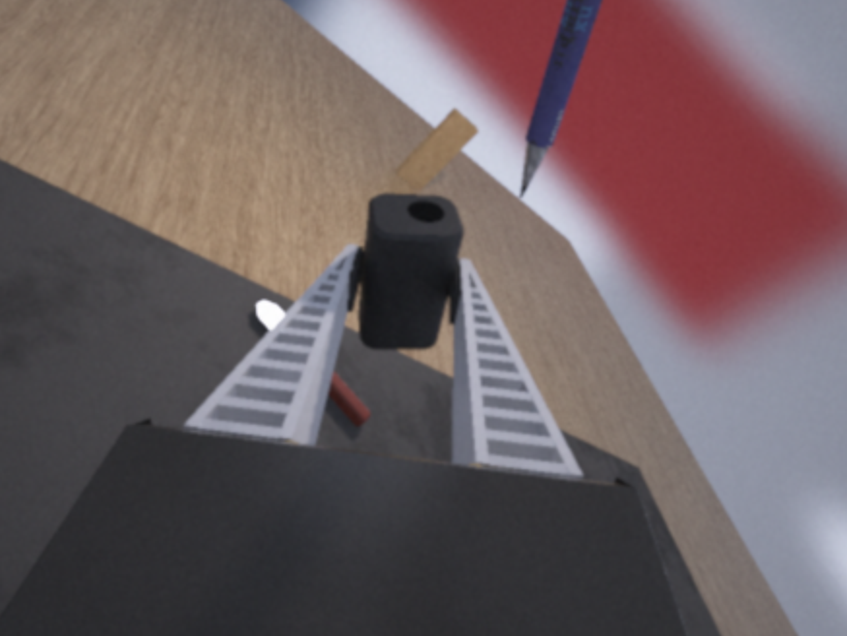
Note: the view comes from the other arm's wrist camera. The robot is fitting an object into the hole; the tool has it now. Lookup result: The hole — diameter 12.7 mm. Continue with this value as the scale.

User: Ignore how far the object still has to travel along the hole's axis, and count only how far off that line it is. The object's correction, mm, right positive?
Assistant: -29.0 mm
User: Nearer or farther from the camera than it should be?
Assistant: farther
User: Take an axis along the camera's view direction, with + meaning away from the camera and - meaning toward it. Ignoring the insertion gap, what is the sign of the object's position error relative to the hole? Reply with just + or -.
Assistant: +
